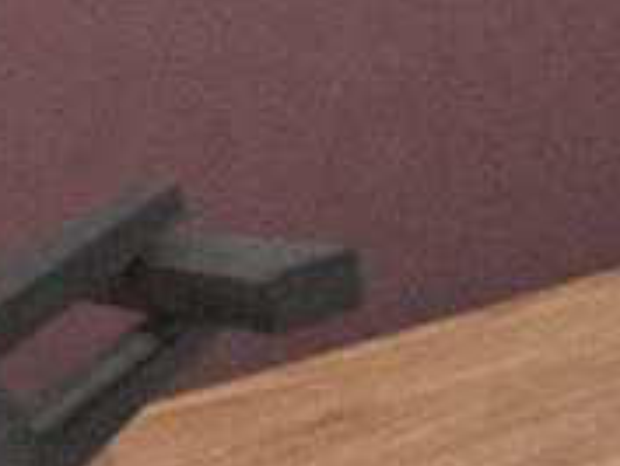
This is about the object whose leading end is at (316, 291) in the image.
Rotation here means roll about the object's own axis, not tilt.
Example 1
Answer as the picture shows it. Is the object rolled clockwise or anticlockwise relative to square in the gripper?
clockwise

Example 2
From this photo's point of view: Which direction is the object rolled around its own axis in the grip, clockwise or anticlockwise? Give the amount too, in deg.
18° clockwise

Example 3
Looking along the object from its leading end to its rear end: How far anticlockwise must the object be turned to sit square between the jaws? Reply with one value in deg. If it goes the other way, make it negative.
18

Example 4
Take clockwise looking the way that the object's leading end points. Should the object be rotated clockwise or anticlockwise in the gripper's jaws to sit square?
clockwise
